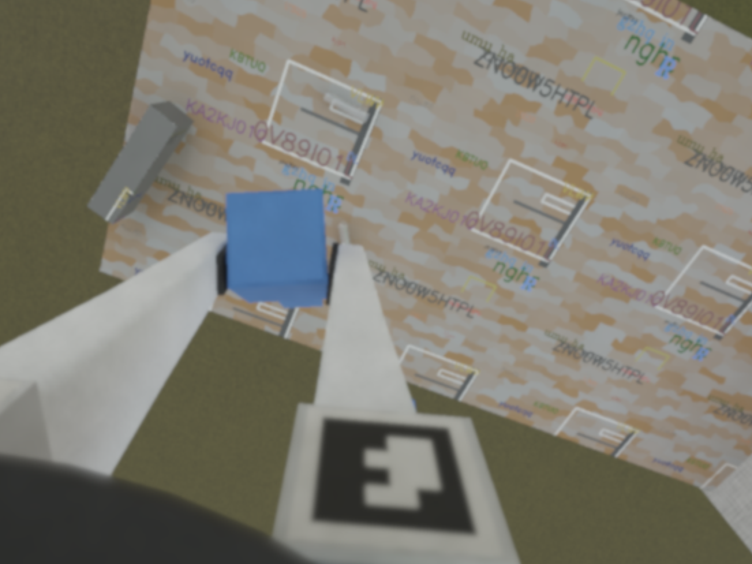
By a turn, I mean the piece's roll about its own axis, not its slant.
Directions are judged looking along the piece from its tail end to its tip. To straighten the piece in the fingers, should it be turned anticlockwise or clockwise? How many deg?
Clockwise, 8°
